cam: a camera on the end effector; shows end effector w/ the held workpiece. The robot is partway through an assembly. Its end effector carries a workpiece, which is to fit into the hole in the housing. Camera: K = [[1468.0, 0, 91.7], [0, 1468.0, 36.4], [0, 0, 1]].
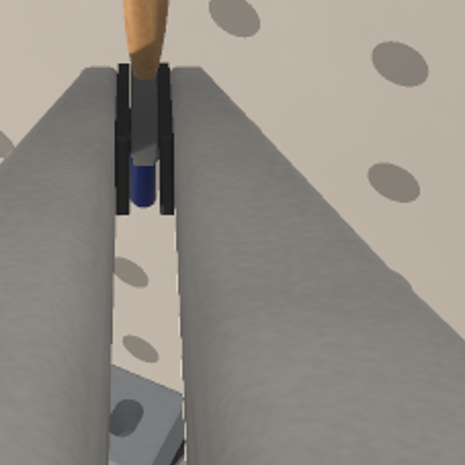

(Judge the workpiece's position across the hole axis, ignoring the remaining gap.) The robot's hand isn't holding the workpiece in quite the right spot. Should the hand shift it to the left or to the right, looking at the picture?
It should shift it to the left.
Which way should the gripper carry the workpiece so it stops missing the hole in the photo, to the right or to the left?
It should carry it to the left.
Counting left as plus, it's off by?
-2 mm
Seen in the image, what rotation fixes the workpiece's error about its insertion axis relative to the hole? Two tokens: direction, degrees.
clockwise 26
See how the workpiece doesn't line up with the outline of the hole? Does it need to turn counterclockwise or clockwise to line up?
clockwise
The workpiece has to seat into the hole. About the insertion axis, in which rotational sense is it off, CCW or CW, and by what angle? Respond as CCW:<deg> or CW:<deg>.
CCW:26
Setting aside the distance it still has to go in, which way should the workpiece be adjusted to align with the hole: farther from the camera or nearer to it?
Nearer
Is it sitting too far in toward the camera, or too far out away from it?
Too far out away from it
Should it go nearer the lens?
Yes
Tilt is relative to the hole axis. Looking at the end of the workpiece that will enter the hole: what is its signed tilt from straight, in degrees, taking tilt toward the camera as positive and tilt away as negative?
2°
